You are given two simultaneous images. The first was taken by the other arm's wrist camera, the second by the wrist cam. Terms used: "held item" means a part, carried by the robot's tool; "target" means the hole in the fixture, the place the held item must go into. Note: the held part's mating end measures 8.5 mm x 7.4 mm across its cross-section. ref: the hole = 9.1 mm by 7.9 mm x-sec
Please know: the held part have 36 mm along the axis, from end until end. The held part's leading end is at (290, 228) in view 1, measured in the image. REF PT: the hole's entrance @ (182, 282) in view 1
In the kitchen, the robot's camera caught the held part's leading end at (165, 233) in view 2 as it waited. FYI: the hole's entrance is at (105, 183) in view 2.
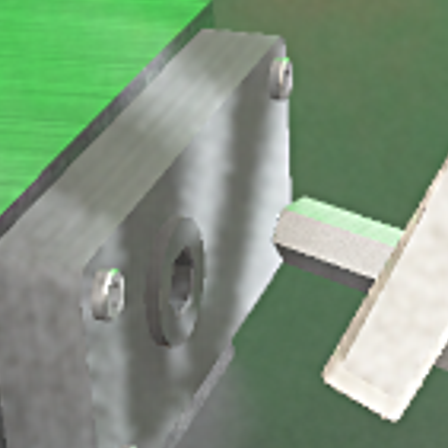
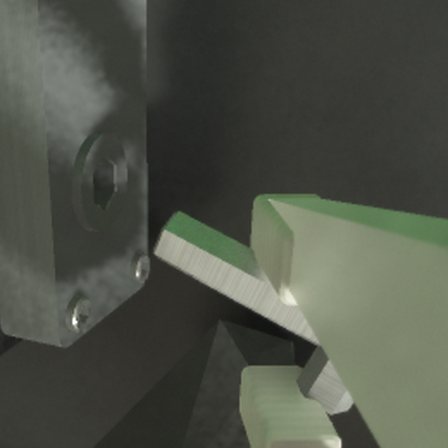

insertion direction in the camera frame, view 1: [-0.97, -0.14, 0.19]
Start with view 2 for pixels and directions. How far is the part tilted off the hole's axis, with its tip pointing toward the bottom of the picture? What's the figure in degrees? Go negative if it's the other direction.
-21
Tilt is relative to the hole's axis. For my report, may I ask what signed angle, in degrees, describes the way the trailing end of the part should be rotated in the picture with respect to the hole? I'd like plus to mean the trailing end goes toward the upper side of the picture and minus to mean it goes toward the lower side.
+21°
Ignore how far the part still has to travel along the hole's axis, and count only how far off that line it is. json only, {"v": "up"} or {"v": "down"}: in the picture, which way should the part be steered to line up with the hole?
{"v": "up"}
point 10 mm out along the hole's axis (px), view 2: (158, 188)
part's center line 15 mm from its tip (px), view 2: (252, 280)
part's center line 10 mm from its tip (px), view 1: (354, 251)
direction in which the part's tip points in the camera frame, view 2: [-0.84, -0.49, 0.23]
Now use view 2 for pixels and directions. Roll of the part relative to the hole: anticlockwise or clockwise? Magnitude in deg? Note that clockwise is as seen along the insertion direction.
clockwise, 2°
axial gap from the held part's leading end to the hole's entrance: 16.5 mm
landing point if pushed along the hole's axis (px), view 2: (72, 221)
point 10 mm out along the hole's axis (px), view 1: (254, 292)
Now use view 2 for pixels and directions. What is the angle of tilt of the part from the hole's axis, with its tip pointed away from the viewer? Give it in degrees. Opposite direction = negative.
-7
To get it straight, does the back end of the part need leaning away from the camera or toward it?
Toward the camera
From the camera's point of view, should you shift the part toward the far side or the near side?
The far side
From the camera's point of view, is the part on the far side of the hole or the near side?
The near side
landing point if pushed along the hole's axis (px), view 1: (166, 213)
